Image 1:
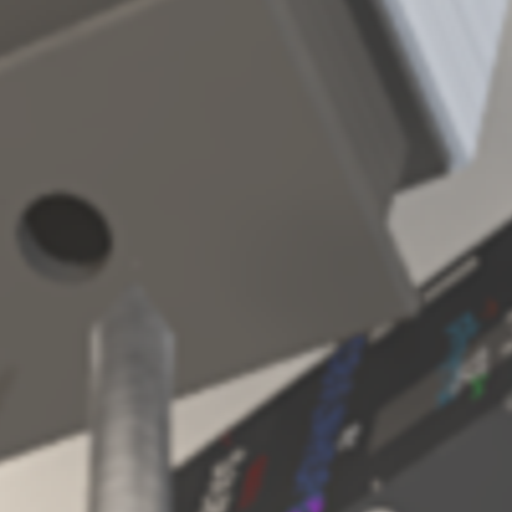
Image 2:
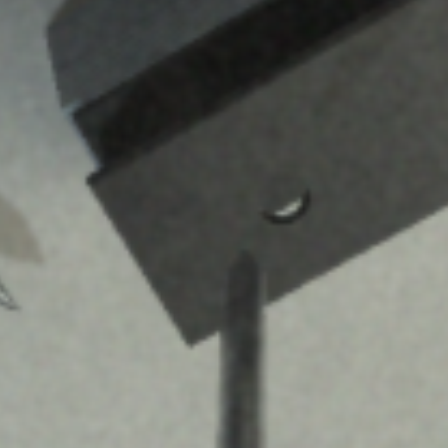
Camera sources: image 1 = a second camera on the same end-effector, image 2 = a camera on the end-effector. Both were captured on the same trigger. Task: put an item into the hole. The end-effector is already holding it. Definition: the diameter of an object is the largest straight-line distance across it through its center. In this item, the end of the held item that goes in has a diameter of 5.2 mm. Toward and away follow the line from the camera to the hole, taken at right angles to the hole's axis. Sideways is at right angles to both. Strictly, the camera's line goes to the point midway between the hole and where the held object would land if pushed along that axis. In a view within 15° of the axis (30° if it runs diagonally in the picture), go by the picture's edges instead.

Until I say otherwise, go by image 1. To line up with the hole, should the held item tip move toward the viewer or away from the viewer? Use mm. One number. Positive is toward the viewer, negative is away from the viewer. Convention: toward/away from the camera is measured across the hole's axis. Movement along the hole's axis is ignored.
-4.6

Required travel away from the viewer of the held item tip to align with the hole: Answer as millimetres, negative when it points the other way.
4.6

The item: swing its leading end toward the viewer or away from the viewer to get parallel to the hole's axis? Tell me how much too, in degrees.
toward, 4.8°

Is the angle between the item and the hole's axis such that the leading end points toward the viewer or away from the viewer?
away

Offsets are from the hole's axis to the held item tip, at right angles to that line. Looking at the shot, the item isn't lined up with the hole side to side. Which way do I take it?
Left

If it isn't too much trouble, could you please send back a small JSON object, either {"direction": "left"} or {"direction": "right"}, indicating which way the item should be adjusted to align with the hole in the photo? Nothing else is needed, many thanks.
{"direction": "left"}

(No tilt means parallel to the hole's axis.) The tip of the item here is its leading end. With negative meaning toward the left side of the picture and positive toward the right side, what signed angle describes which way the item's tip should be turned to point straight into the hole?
+9.4°

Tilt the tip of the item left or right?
Right
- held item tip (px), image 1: (132, 287)
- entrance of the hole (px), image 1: (64, 238)
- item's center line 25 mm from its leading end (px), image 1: (129, 473)
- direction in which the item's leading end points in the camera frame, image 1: [0.02, -0.63, 0.78]
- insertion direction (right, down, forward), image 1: [0.20, -0.63, 0.75]
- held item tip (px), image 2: (245, 251)
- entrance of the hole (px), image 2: (284, 199)
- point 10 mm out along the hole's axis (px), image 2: (299, 230)
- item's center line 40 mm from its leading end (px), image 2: (241, 422)
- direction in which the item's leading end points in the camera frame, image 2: [0.02, -0.63, 0.78]
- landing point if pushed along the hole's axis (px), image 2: (231, 218)
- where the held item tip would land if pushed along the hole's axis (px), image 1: (160, 220)
